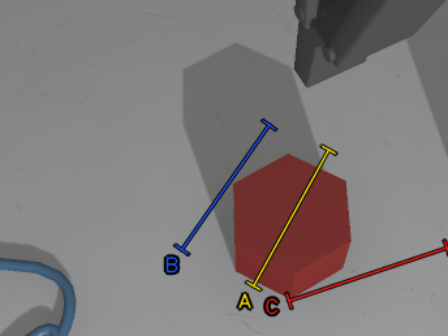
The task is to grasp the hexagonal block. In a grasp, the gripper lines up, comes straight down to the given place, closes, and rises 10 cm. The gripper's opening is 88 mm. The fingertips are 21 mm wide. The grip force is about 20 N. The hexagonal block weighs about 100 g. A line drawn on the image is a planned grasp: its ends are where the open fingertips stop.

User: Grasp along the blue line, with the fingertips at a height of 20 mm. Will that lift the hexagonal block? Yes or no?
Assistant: No
